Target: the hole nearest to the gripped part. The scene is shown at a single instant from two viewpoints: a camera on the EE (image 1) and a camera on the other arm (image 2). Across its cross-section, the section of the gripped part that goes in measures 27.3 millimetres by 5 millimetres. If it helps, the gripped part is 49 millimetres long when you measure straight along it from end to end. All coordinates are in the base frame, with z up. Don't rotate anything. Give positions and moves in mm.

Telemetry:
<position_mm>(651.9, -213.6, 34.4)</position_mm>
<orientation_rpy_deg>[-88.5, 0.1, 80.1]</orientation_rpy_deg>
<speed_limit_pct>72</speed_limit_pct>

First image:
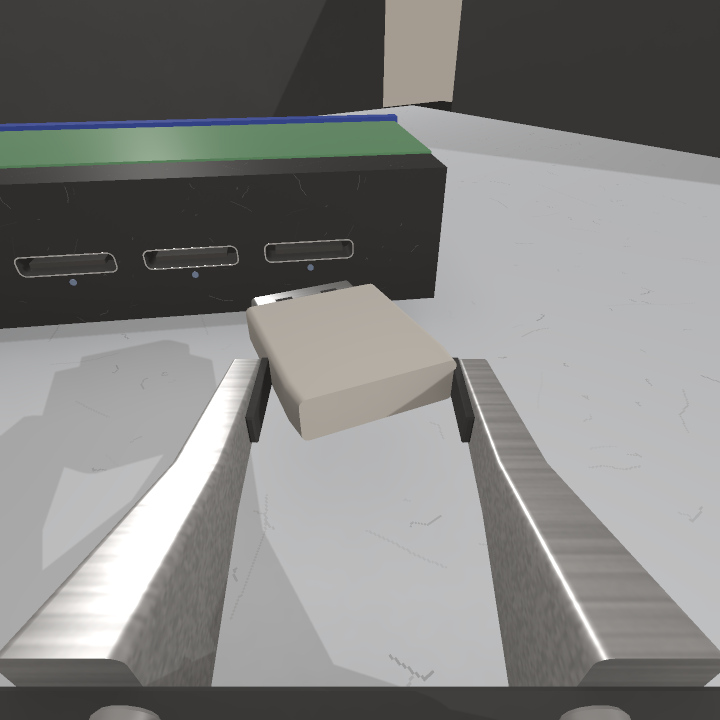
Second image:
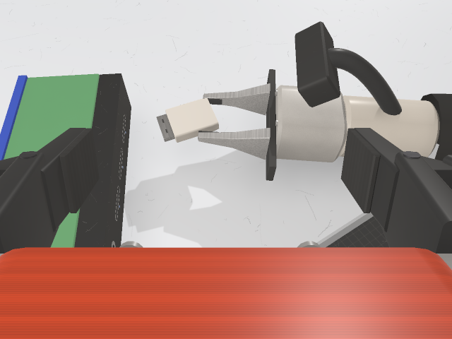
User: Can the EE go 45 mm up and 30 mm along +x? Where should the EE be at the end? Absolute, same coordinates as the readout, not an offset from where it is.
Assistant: (681.9, -213.6, 79.4)
